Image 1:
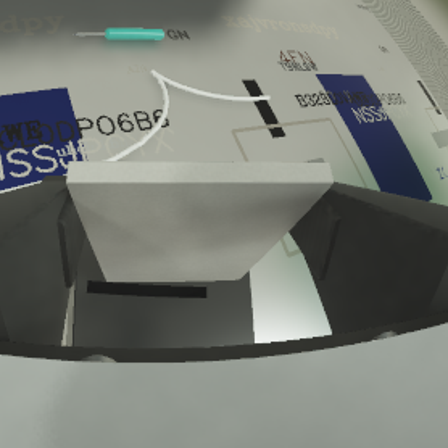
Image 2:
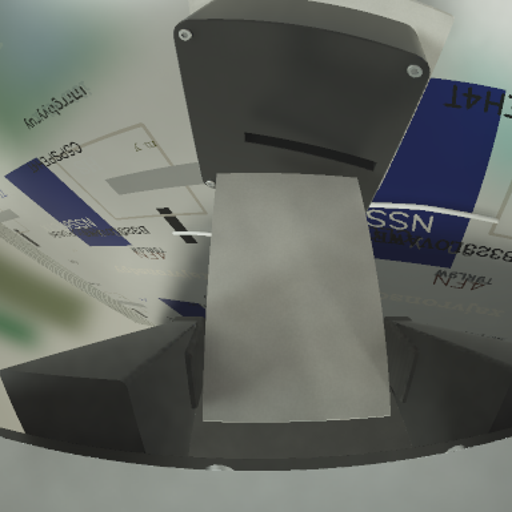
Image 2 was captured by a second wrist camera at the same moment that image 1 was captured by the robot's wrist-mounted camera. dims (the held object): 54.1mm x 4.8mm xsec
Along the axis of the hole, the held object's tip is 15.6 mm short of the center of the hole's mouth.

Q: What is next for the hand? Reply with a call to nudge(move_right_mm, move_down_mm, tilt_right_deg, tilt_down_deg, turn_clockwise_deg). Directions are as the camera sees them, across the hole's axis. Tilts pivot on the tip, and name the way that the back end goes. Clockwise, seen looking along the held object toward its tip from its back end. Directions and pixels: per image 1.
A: nudge(-5.7, 3.1, 15, 0, 0)
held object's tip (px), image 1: [173, 276]
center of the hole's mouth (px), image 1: [149, 290]
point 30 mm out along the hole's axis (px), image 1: [172, 275]
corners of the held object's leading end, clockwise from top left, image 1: [107, 270], [237, 268], [238, 279], [106, 281]
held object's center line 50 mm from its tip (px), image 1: [186, 235]
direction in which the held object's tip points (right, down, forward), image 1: [0.00, 0.47, 0.88]
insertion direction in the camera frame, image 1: [-0.26, 0.45, 0.85]
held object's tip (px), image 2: [288, 177]
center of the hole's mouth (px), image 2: [310, 149]
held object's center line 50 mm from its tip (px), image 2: [295, 297]
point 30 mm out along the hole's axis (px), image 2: [296, 202]
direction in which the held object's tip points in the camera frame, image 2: [0.00, -0.95, 0.30]
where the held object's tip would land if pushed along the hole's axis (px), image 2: [295, 152]
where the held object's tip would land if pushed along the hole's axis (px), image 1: [161, 283]
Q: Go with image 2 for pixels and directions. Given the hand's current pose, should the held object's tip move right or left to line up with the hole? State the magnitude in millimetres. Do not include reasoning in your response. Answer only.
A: right, 5 mm
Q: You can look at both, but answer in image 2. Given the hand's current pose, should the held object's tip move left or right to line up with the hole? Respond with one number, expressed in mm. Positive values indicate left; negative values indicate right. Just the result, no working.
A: -5
